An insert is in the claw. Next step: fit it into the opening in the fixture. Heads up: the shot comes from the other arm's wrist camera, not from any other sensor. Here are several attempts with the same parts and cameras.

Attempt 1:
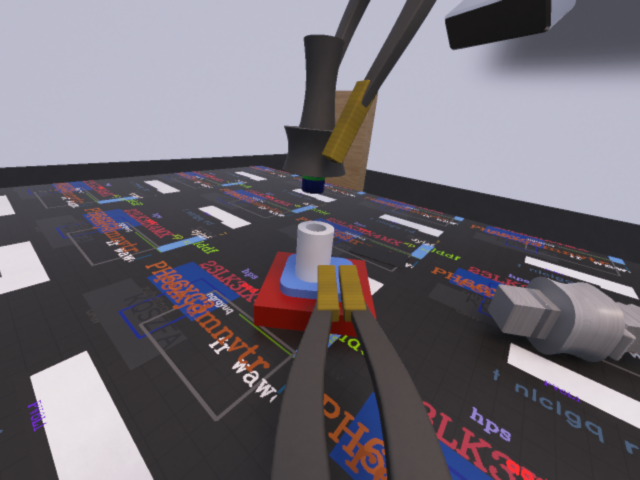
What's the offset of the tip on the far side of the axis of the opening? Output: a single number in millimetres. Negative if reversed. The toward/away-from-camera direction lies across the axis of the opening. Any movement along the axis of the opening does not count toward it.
-6
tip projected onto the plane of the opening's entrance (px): (309, 230)

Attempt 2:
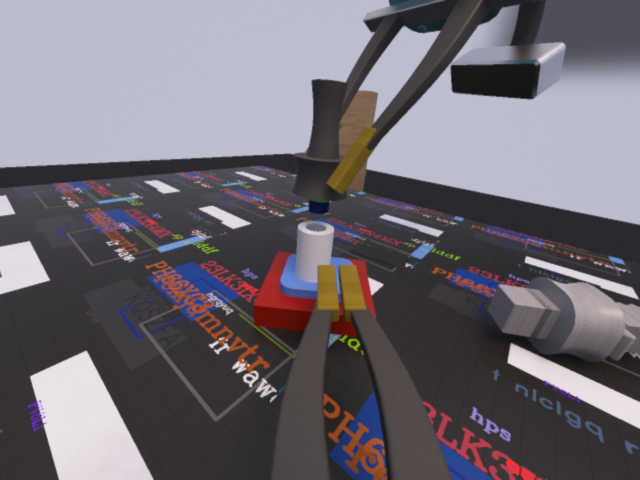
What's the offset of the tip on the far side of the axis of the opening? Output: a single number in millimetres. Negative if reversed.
+5
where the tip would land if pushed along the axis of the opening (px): (317, 224)

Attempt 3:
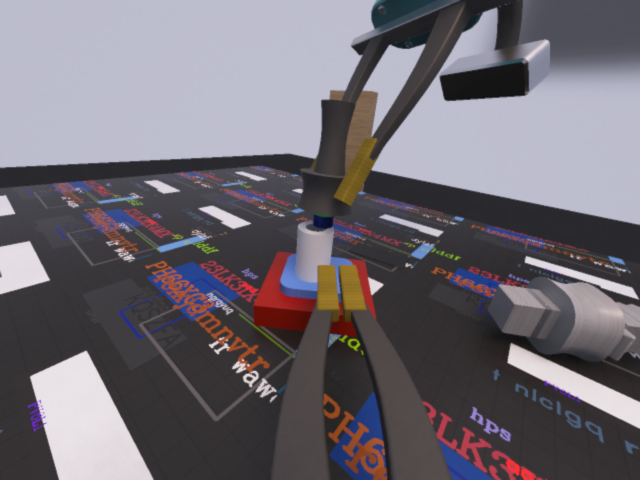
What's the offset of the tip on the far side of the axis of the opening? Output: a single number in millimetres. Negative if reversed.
+2
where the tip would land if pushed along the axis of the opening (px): (322, 226)
